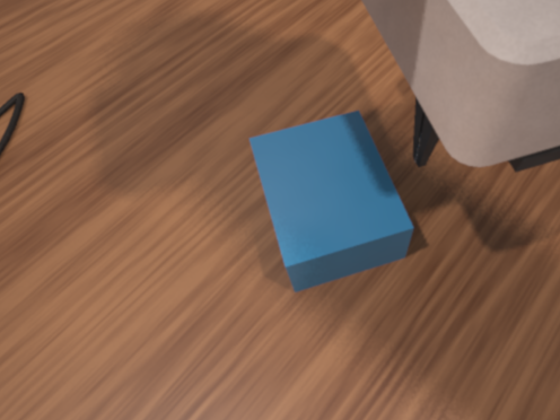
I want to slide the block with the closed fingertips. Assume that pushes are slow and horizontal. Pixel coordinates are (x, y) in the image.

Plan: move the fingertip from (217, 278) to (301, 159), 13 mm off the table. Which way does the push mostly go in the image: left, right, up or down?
up

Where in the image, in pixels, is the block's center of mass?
(327, 198)

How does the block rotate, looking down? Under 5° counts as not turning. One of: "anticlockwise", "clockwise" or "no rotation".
clockwise
